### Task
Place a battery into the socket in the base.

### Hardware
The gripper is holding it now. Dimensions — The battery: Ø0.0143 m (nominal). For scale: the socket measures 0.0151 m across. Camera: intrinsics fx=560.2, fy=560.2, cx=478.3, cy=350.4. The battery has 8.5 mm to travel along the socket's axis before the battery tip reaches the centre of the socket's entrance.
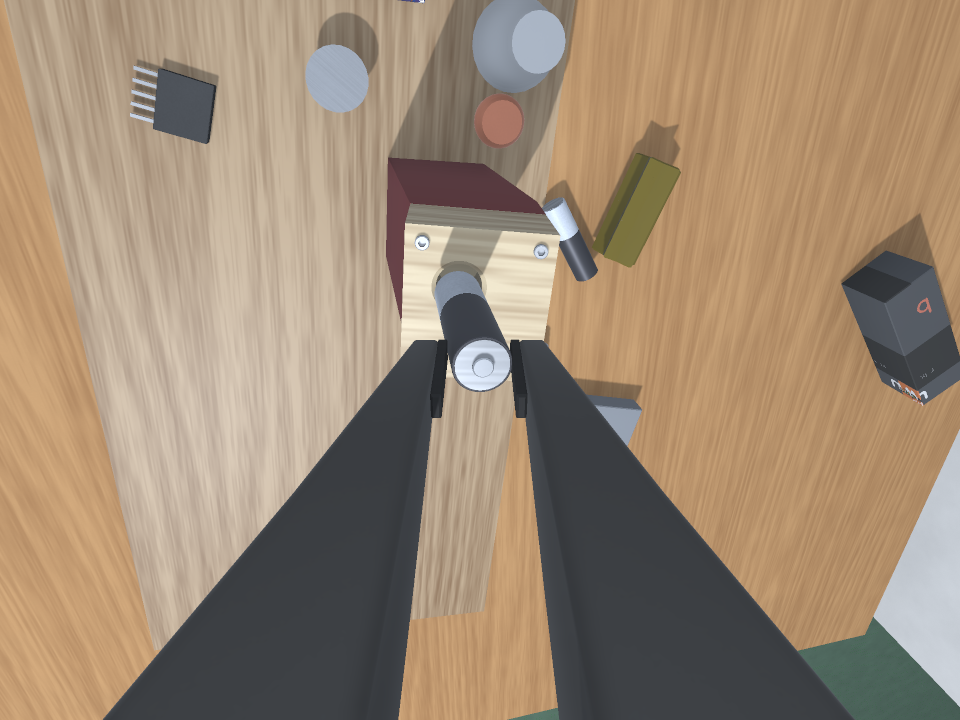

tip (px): (457, 293)
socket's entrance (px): (459, 287)
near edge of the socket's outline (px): (457, 265)
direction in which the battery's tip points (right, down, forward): [-0.15, -0.42, 0.89]
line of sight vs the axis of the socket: 20°
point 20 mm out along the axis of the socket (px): (460, 311)
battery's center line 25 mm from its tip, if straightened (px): (459, 325)
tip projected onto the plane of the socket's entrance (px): (457, 283)
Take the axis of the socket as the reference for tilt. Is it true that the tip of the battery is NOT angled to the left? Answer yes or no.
no
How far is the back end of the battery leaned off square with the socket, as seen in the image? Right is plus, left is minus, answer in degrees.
6°
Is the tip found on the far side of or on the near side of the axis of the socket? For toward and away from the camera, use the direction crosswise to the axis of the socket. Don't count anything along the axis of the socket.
near side
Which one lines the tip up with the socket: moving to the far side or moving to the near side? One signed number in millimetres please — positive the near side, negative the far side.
-1.3
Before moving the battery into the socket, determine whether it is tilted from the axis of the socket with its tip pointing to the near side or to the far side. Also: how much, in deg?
1° to the far side
